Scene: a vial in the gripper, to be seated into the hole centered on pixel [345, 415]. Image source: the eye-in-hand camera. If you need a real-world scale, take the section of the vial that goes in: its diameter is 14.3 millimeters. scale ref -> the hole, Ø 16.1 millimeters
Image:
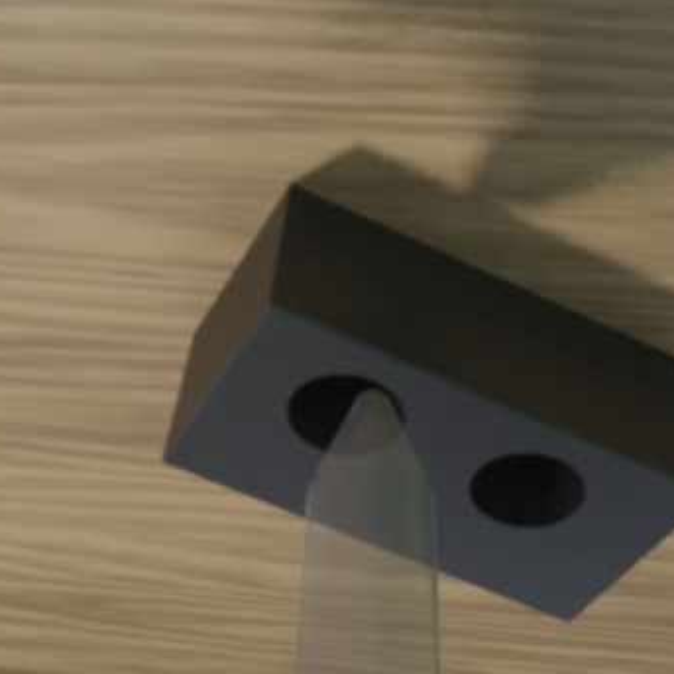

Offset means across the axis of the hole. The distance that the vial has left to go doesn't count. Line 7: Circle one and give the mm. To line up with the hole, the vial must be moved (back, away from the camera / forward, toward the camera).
Back, away from the camera, 11 mm
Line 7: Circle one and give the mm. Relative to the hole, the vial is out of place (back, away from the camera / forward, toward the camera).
Forward, toward the camera, 11 mm
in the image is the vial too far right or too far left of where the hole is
too far right
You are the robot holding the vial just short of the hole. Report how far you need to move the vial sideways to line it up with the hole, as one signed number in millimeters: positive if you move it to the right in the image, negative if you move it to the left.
-3 mm
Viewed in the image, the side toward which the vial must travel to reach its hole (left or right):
Left
